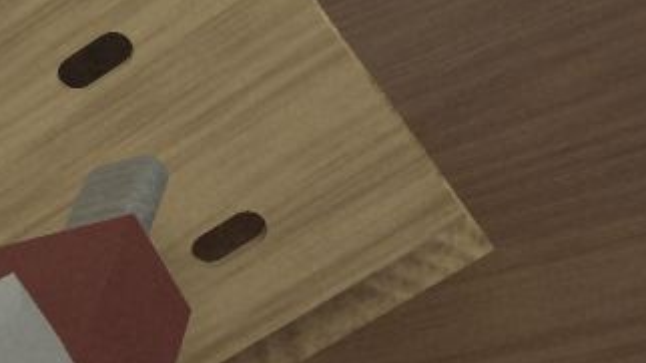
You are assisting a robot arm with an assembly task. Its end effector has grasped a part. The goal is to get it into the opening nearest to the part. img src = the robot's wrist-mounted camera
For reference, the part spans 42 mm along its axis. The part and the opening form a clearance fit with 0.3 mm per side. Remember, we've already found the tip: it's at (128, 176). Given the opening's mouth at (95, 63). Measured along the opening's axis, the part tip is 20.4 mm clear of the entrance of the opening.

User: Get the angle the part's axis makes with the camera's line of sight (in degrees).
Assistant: 39 deg
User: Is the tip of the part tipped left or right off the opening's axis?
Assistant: Right
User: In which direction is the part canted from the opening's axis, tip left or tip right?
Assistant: Right
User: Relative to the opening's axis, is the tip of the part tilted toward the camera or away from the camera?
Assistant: Toward
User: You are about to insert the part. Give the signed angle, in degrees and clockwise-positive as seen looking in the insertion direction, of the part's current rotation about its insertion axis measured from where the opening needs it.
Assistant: +8°
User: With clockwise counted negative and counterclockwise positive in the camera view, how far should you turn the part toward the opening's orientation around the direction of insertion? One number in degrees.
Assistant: +8°
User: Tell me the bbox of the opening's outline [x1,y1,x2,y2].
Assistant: [57, 32, 133, 93]
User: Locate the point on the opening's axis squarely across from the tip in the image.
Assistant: (105, 135)
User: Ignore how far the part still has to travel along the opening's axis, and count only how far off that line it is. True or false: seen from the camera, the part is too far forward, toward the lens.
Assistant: False
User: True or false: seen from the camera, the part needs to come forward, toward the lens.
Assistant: True
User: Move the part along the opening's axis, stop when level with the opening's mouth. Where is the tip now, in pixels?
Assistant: (115, 98)
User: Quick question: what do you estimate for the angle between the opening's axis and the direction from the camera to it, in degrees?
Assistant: 20 deg
